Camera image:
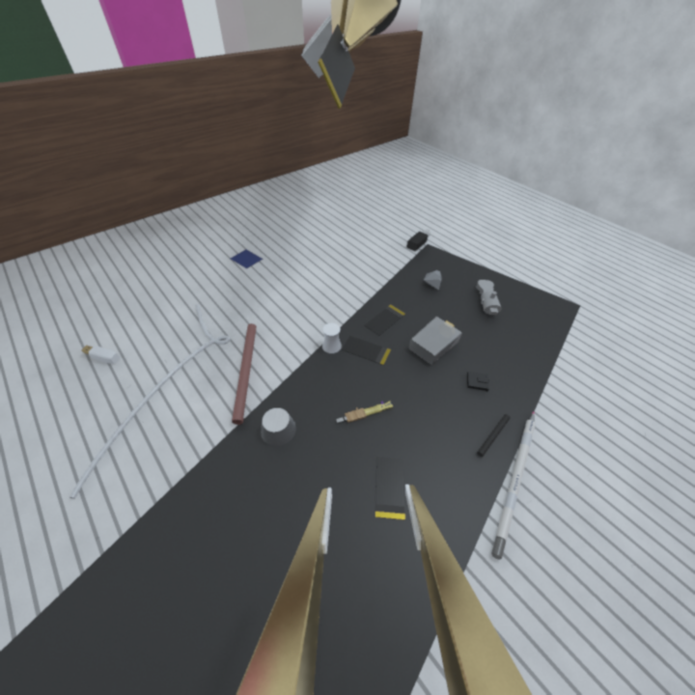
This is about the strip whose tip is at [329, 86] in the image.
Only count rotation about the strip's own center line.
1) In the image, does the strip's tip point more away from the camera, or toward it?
toward
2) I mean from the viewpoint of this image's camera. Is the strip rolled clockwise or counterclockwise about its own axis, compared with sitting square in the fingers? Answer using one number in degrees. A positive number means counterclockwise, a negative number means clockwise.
-17
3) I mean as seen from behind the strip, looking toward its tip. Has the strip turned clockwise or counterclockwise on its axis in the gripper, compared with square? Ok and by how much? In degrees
counterclockwise, 17°
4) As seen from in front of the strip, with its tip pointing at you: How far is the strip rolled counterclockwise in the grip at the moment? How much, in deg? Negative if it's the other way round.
-17
